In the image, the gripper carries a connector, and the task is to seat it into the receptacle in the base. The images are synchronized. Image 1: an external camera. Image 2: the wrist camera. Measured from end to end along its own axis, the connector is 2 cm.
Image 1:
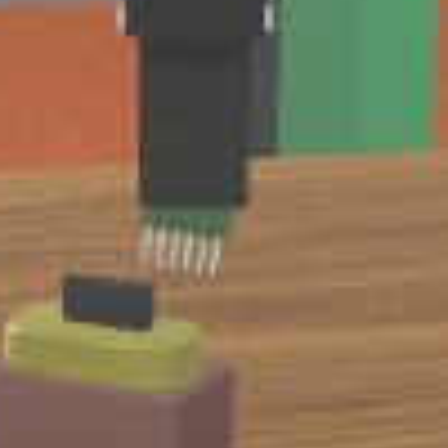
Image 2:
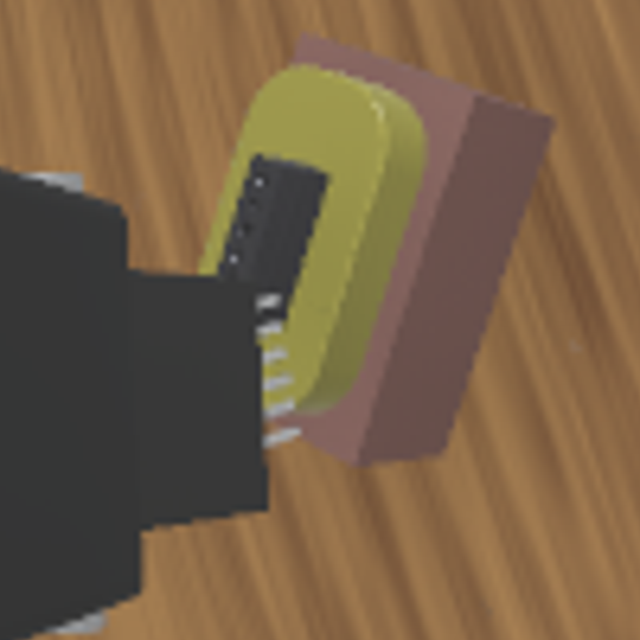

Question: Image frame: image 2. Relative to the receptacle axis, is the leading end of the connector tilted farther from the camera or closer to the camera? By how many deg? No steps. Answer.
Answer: 2 degrees closer
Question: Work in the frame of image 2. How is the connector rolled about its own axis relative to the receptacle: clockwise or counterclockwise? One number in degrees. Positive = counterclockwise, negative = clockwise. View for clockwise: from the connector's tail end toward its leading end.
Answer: 25
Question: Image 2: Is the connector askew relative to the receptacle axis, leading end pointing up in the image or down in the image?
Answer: up
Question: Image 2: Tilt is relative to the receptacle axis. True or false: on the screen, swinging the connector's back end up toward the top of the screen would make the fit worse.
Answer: False
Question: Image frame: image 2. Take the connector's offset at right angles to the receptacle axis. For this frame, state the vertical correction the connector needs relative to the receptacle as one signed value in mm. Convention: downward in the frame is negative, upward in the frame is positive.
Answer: +11.9 mm
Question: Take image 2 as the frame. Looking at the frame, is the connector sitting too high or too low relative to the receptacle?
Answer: Too low
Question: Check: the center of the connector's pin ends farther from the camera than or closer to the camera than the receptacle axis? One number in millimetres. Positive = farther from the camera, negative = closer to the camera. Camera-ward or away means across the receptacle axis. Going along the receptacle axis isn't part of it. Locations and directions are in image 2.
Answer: -7.0
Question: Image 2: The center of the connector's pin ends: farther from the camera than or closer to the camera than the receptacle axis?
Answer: closer
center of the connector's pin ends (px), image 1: [177, 266]
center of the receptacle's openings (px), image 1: [108, 281]
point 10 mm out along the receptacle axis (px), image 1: [108, 227]
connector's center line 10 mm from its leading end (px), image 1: [187, 215]
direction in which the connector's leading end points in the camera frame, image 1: [-0.19, 0.94, 0.29]
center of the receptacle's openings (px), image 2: [242, 241]
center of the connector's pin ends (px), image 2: [285, 366]
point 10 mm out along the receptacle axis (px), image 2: [176, 234]
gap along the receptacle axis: 1.3 mm
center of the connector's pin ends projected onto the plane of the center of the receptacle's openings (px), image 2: [293, 365]
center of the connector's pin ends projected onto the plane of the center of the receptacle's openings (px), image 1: [177, 273]
